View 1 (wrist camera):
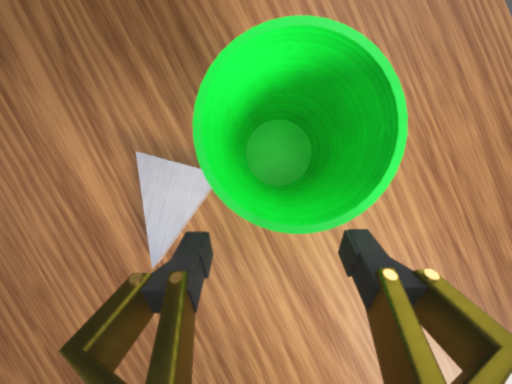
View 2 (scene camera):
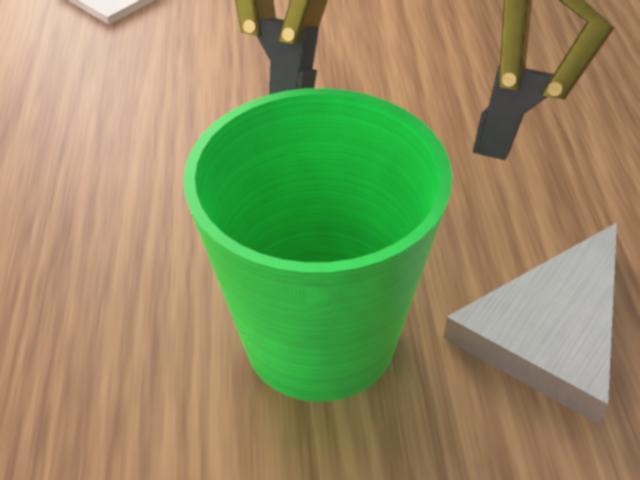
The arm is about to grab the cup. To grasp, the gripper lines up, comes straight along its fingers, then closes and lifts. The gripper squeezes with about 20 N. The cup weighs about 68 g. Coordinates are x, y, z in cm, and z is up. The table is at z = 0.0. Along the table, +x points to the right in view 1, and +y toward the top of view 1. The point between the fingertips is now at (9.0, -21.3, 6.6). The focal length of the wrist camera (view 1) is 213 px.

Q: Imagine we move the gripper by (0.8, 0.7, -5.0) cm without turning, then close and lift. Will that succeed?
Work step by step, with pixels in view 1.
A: Open fingertips: (237, 213) and (326, 211)
Their height above the table: 1.6 cm
Way in: clear.
Between the pads: nothing. They close 0.6 cm to the side of it.
Answer: No.
